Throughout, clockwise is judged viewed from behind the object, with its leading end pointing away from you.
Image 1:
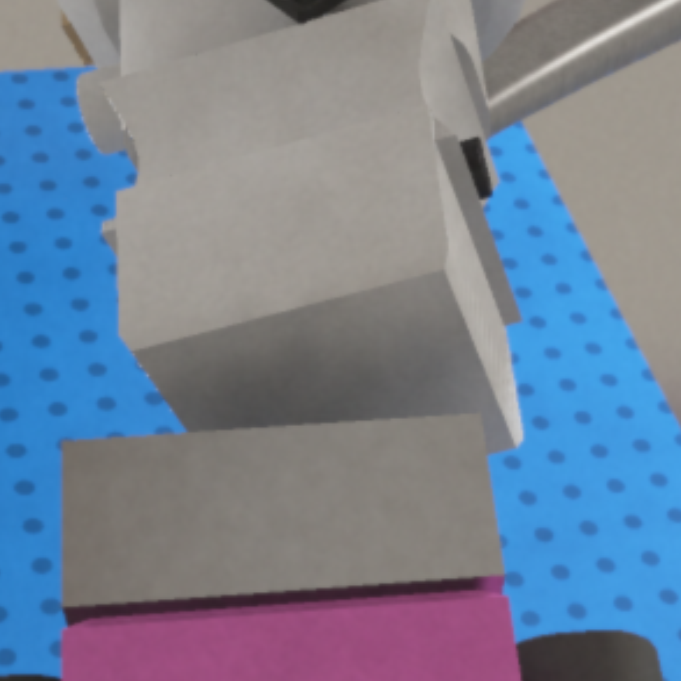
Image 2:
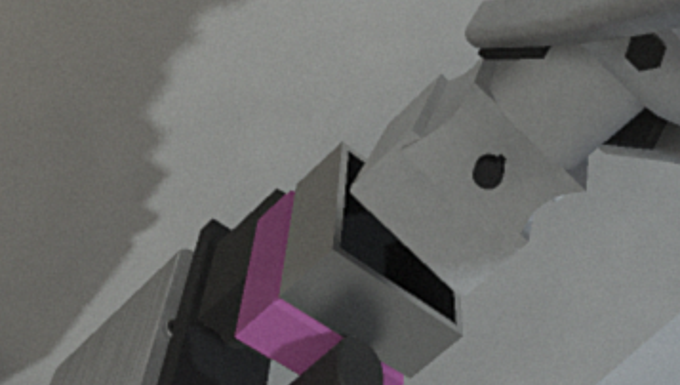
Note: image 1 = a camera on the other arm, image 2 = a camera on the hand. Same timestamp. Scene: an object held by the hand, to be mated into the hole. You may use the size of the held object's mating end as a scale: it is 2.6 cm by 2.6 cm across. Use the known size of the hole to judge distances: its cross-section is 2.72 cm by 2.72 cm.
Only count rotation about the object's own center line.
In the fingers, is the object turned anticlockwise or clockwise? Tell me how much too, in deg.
17° clockwise
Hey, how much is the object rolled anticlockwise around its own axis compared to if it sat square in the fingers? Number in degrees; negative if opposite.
-17
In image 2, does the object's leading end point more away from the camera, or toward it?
Away
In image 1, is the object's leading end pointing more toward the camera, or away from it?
Toward
